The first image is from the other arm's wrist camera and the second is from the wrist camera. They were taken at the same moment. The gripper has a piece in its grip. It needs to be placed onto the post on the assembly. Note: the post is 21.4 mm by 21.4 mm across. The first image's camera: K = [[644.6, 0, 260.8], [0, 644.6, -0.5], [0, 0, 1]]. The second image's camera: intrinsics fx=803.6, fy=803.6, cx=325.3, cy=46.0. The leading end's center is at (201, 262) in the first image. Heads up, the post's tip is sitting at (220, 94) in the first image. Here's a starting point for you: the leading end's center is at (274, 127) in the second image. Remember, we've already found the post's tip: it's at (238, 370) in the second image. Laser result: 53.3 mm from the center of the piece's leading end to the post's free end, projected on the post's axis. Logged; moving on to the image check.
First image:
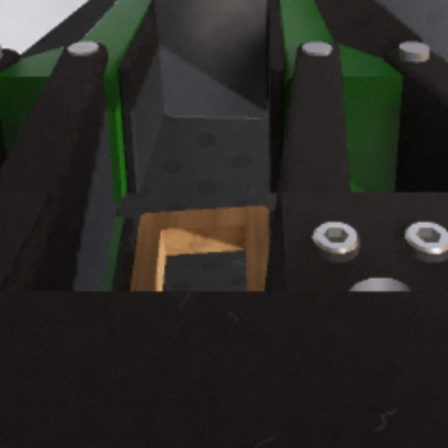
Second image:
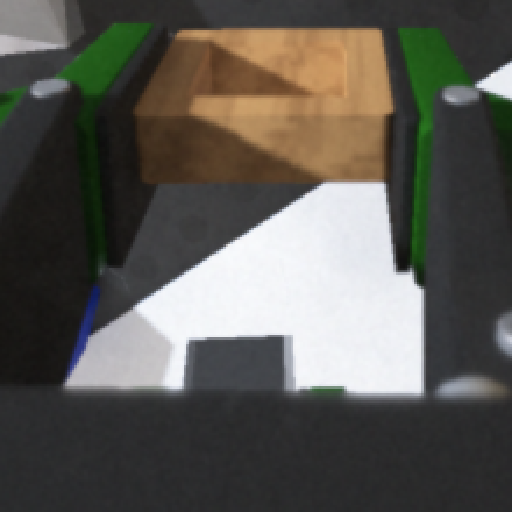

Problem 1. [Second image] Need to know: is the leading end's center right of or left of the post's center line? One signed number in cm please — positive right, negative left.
0.7
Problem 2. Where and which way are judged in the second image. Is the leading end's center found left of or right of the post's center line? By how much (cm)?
Right, 0.7 cm
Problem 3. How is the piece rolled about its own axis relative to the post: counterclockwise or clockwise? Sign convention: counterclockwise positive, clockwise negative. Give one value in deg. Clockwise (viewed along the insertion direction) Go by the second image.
-5
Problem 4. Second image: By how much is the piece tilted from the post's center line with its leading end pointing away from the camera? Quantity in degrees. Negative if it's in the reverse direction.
-4
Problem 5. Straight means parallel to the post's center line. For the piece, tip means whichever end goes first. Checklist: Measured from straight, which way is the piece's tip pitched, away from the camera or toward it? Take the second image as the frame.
The tip is pitched 4° toward the camera.
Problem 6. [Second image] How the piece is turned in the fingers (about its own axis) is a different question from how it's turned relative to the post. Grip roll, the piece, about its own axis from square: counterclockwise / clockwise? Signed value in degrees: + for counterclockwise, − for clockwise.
0
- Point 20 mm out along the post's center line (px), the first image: (223, 163)
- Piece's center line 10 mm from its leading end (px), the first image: (205, 287)
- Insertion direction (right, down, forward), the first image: [-0.01, -0.89, -0.45]
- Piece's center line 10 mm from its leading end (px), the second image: (272, 71)
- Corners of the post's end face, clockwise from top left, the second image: (196, 338), (283, 335), (286, 405), (189, 409)
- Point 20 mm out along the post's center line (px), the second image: (236, 287)
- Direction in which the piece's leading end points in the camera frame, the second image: [0.01, 0.94, 0.35]
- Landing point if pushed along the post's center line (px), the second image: (275, 370)
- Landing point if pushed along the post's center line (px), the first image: (190, 95)
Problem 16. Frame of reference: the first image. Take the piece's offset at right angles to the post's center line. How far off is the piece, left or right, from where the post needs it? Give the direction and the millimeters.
7 mm left
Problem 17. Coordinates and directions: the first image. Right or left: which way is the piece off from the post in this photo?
It's off to the left.
